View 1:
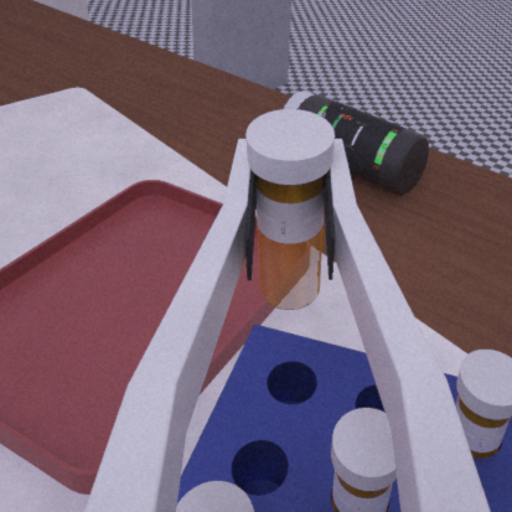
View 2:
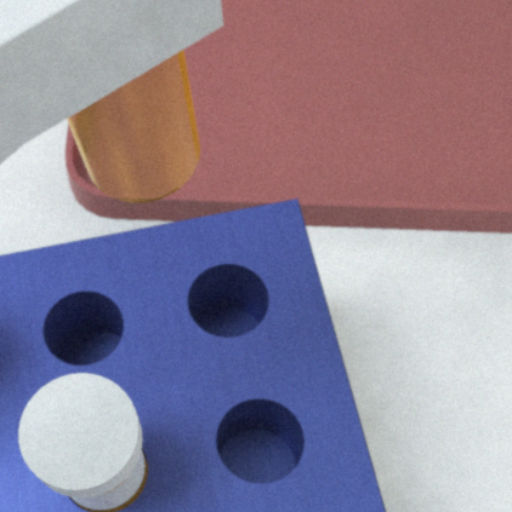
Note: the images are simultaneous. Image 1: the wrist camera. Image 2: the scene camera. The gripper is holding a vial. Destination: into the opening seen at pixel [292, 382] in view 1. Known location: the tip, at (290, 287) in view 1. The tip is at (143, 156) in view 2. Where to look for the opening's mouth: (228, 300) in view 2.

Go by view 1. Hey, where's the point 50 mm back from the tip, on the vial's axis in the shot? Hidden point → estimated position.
(290, 169)

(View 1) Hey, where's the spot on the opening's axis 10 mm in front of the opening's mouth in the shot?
(292, 366)

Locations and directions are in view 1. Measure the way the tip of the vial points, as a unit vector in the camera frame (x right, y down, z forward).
[-0.04, 0.79, 0.61]

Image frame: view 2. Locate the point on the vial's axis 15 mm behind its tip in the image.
(128, 100)

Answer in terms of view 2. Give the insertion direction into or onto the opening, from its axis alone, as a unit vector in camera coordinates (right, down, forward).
[0.07, 0.38, 0.92]

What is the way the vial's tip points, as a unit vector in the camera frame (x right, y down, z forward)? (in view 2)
[0.13, 0.37, 0.92]

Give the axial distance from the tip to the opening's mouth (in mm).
70.7 mm

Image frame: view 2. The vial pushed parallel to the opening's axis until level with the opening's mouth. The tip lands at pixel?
(172, 319)

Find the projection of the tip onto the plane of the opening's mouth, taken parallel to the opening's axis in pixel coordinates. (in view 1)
(286, 415)

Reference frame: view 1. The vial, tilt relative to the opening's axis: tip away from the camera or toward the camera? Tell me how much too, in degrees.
away, 3°

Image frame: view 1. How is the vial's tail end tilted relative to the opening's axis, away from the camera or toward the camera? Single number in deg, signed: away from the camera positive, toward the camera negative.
-3

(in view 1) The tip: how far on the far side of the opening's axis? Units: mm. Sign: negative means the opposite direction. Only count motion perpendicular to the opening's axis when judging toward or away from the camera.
-15.1

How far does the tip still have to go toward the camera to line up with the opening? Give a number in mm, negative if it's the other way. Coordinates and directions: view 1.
-15.1

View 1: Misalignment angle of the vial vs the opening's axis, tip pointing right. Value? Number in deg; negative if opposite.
1

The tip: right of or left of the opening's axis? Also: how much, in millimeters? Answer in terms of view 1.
left, 1.8 mm

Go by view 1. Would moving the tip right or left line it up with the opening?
right

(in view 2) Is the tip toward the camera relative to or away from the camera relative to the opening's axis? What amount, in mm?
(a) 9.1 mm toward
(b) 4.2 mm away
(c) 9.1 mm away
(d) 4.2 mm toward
d

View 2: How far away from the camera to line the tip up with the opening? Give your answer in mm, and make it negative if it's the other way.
4.2
